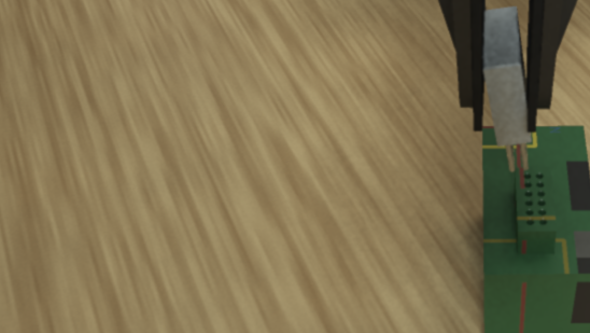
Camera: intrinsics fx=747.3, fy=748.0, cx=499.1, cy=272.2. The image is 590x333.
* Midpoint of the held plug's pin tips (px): (517, 145)
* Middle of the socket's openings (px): (535, 198)
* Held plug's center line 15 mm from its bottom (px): (508, 83)
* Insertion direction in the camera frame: [-0.01, 0.61, 0.79]
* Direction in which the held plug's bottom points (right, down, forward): [0.13, 0.60, 0.79]
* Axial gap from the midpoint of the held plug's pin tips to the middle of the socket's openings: 11 mm
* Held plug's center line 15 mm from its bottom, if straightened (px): (520, 82)
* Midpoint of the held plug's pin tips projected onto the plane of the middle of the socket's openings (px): (516, 186)
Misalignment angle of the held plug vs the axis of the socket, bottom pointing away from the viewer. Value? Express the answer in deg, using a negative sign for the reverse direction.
1.0
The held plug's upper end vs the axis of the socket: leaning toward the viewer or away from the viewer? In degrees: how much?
1.0° toward
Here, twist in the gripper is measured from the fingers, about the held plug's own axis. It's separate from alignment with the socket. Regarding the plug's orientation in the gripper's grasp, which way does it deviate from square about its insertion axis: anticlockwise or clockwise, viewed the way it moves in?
Anticlockwise
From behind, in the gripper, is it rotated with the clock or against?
against
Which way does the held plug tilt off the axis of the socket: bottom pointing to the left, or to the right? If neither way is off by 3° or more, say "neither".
Right
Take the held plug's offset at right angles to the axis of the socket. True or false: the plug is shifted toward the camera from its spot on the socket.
False
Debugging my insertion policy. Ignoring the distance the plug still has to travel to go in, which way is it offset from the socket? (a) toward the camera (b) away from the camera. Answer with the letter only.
b
